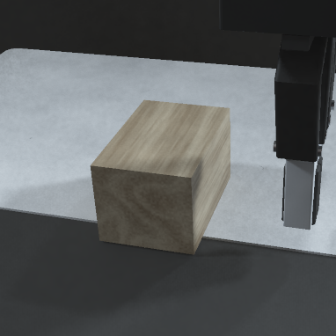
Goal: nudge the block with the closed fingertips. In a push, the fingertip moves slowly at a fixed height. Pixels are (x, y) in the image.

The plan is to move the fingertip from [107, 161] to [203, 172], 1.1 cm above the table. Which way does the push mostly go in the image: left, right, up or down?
right

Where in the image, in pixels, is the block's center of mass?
[167, 171]

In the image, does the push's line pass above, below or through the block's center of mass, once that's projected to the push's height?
Above it

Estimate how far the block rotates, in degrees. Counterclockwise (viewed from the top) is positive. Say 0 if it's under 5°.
-39
